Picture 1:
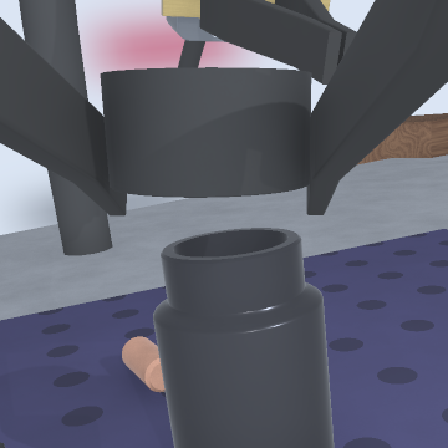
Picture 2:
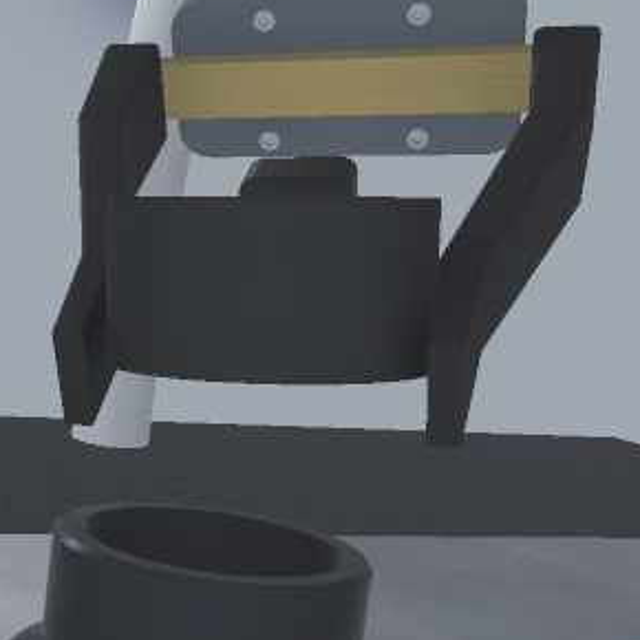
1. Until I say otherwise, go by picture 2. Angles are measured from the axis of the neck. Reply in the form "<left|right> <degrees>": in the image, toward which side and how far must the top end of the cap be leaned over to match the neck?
right 5

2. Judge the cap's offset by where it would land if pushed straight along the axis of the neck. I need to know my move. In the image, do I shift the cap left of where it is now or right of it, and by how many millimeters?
Left of it, 5.2 mm

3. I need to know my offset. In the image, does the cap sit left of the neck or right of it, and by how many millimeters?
Right of it, 5.2 mm

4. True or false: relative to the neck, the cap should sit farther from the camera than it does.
False

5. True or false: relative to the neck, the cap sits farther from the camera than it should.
True

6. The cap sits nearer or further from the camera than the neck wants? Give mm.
Further, 32.2 mm.
